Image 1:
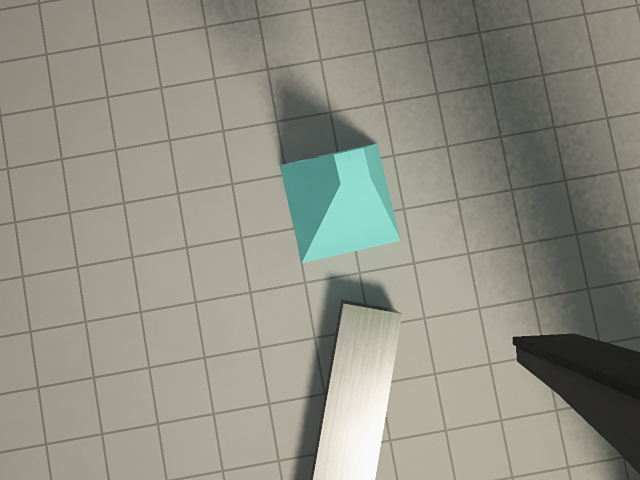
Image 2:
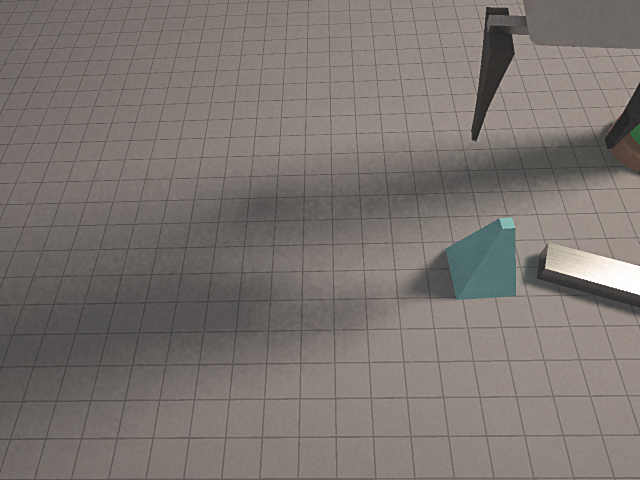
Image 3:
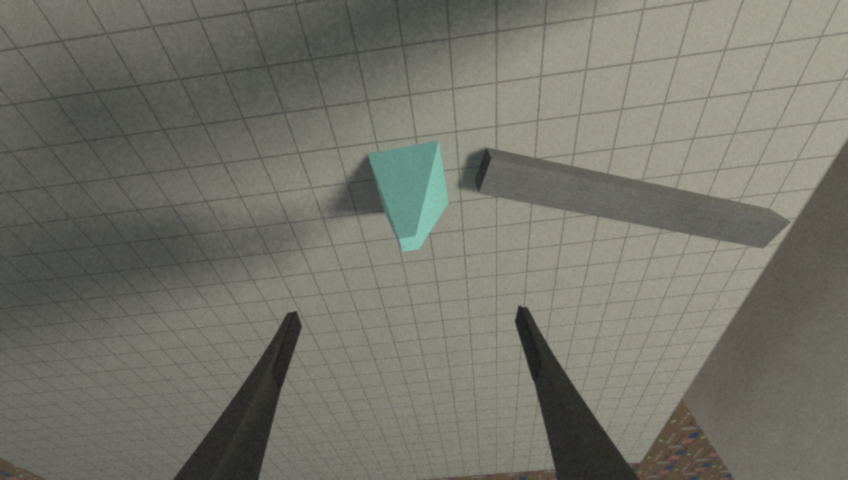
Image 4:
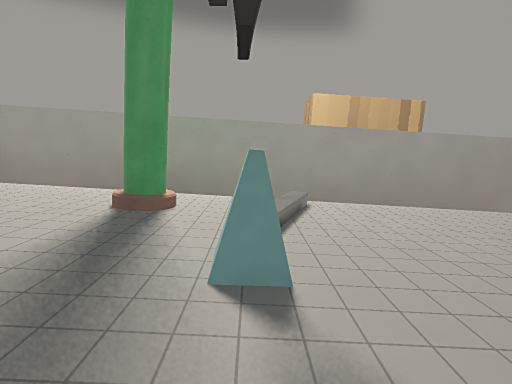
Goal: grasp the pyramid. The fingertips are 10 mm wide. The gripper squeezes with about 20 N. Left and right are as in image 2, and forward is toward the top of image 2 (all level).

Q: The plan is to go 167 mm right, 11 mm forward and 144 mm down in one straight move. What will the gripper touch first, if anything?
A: Nothing
